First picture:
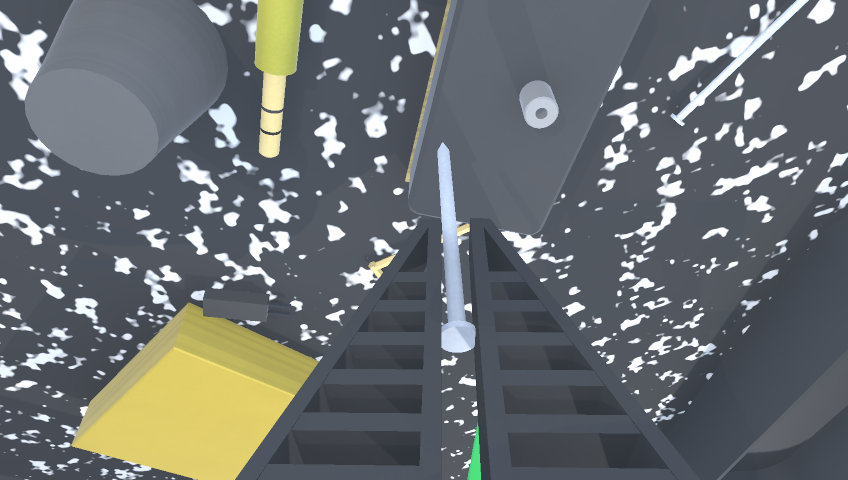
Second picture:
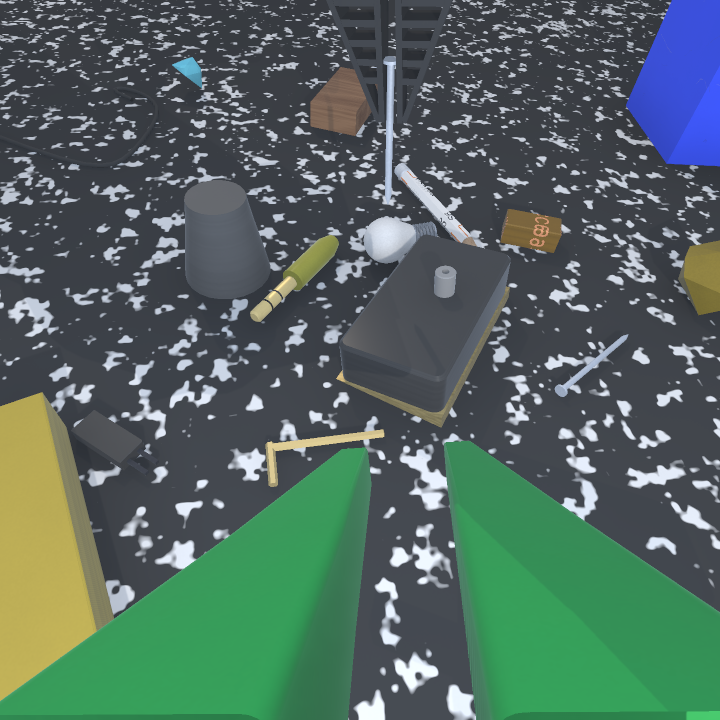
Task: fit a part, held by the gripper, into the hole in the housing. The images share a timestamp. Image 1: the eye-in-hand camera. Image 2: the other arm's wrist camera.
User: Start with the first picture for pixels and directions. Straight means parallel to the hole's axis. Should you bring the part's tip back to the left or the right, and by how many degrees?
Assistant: The right, 2°

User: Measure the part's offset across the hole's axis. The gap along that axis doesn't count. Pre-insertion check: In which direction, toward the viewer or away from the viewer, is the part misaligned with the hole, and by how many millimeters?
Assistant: Toward the viewer, 11 mm

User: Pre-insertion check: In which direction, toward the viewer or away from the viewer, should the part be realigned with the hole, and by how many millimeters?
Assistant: Away from the viewer, 11 mm

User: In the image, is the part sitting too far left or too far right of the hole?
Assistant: Left

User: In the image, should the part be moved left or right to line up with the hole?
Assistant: Right
